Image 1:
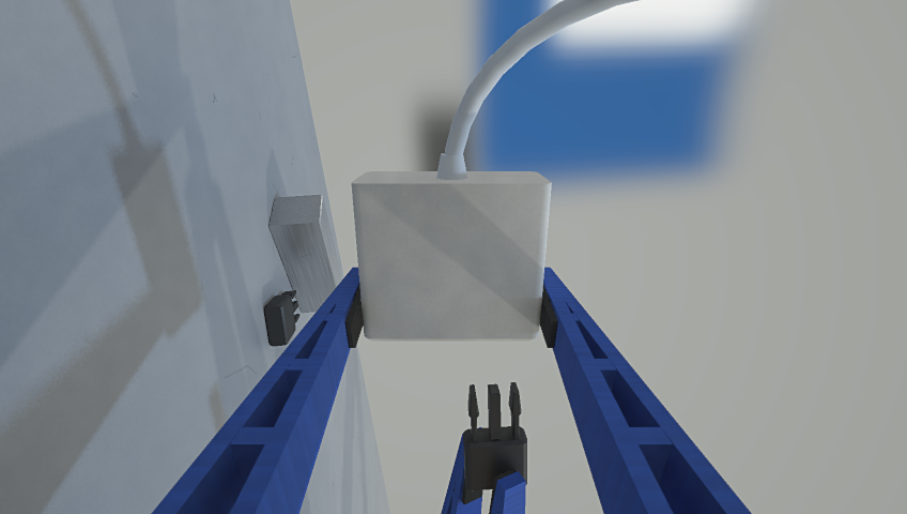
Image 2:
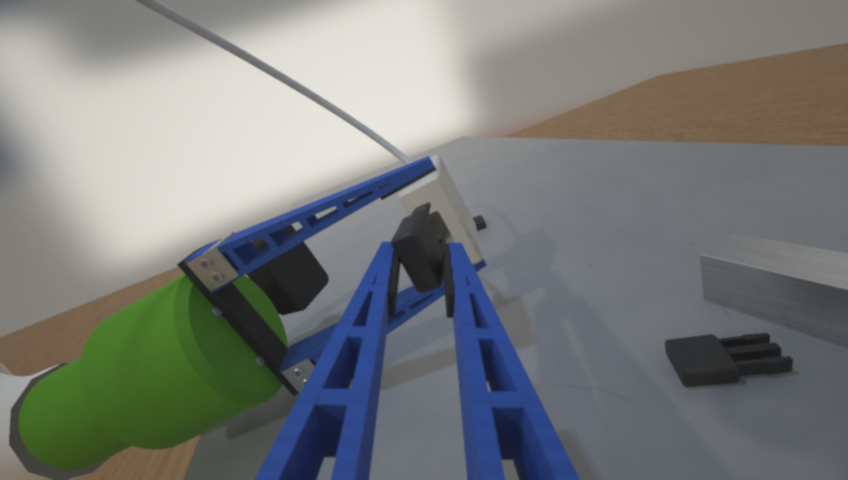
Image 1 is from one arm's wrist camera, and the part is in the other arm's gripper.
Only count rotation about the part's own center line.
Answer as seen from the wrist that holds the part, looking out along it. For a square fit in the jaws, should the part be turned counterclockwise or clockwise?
Clockwise
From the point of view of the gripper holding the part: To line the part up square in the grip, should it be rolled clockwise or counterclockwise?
Clockwise
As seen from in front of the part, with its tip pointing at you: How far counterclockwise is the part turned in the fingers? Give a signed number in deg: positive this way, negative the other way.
-27
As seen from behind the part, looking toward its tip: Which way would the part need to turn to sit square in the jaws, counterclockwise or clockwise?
Clockwise
